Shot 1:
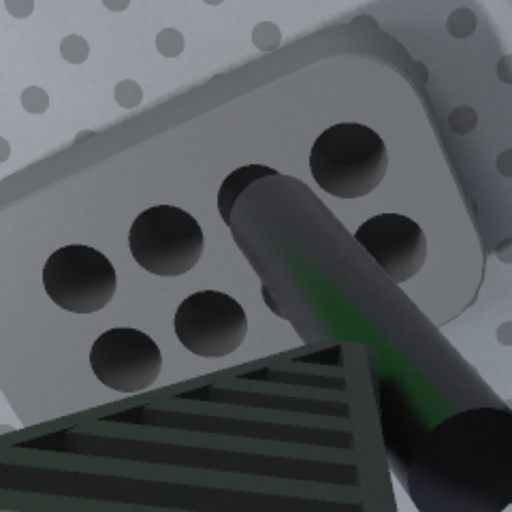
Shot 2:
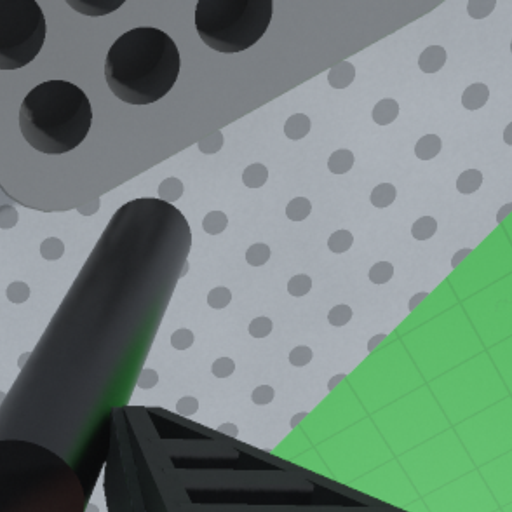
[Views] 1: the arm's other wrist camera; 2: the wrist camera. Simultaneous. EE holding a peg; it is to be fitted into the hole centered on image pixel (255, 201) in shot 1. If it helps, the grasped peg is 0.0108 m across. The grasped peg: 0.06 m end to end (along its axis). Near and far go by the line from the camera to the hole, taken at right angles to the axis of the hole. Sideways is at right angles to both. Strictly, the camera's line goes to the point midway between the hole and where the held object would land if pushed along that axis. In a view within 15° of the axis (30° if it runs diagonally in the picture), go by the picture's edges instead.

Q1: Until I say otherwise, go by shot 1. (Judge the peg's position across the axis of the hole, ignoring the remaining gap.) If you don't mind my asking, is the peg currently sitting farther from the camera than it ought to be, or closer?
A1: closer
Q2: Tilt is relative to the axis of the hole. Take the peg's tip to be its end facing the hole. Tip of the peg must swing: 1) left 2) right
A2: 2
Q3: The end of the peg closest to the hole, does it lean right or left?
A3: It leans left.
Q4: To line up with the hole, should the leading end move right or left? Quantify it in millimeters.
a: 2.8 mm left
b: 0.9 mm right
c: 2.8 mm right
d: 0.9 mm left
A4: a
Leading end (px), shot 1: (275, 219)
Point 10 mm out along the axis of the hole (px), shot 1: (252, 225)
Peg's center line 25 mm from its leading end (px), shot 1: (340, 301)
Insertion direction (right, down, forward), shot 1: [0.04, -0.47, 0.88]
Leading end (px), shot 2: (148, 239)
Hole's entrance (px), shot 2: (142, 66)
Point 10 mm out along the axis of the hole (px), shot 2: (150, 82)
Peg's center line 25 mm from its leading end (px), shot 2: (107, 322)
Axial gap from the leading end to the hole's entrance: 40.7 mm
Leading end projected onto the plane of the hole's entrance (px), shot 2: (114, 147)
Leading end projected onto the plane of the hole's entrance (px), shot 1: (286, 122)
